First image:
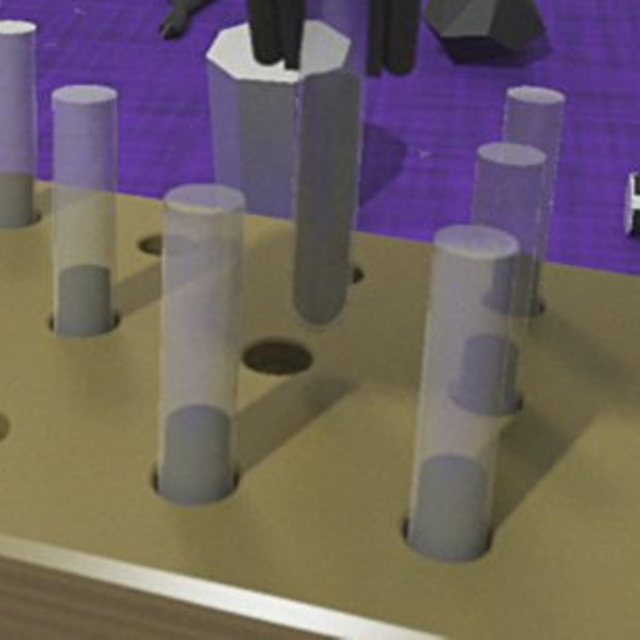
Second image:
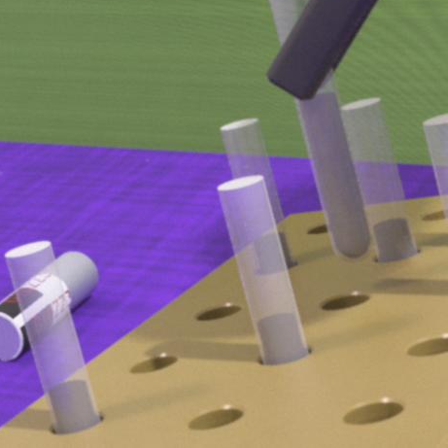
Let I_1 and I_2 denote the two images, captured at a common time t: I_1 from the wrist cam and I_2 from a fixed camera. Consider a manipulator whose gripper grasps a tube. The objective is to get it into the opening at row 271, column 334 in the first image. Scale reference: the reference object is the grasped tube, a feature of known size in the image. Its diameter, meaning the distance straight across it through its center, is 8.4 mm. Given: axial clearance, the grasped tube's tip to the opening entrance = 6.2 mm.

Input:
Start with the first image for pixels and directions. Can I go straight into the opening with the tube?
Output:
No. Move the tube 0.20 cm right and 3.11 cm away from the camera. Then push it straight in.
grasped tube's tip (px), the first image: [317, 327]
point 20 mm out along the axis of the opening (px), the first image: [342, 153]
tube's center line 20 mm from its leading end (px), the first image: [325, 186]
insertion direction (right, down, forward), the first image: [-0.07, 0.96, 0.26]
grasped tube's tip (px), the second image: [357, 260]
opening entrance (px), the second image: [218, 311]
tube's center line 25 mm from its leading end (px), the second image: [327, 141]
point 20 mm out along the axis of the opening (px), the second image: [194, 221]
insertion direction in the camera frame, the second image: [0.27, 0.95, 0.16]
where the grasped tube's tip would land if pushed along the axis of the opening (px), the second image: [365, 290]
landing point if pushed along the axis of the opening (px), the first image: [314, 370]
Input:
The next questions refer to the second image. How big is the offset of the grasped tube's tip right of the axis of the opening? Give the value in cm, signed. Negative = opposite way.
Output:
2.97
